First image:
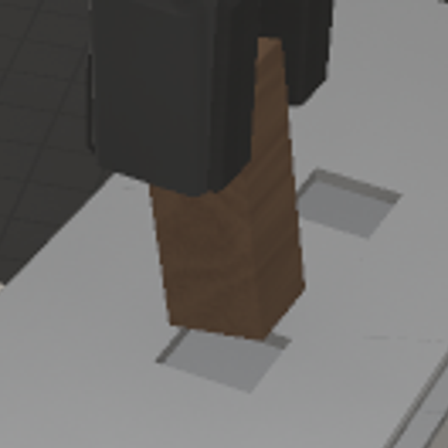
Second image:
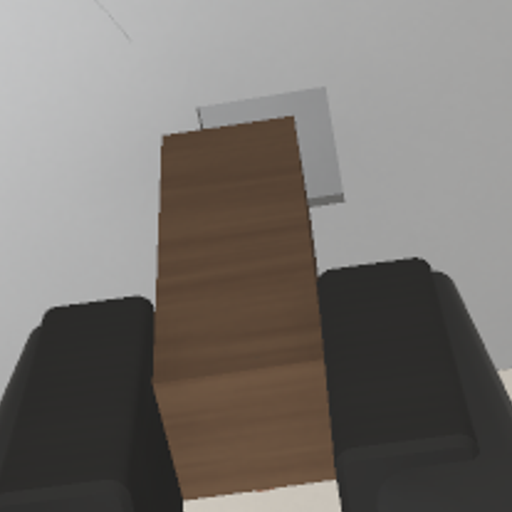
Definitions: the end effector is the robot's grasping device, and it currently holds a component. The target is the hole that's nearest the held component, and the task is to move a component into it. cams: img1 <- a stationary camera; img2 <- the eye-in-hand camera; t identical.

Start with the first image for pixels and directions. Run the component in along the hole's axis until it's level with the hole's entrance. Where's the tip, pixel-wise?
(235, 336)

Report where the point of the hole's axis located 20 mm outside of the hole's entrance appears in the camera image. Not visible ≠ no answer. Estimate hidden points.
(233, 195)

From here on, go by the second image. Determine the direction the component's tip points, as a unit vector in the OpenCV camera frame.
[-0.04, -0.50, 0.86]

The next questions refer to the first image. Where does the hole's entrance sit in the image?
(223, 350)

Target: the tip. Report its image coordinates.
(237, 307)

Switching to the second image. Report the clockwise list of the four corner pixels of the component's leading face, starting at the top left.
(161, 135), (293, 115), (311, 220), (185, 239)

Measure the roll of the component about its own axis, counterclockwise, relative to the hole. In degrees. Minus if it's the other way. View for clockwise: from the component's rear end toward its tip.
-1.1

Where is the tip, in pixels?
(238, 179)

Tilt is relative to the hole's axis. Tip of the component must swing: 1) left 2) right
2

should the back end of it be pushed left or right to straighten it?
left

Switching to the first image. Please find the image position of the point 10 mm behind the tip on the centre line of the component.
(228, 227)

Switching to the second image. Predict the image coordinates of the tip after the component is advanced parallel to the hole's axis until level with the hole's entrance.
(238, 159)

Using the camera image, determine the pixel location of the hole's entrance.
(271, 155)

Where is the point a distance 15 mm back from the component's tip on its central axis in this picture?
(244, 291)

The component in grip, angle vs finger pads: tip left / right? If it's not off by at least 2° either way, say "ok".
ok

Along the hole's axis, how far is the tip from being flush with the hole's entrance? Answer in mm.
4.0 mm

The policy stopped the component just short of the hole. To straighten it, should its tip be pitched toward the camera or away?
Its tip should be pitched away from the camera.

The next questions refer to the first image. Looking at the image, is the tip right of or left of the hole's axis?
right

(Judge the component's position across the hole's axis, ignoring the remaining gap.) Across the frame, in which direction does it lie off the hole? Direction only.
right
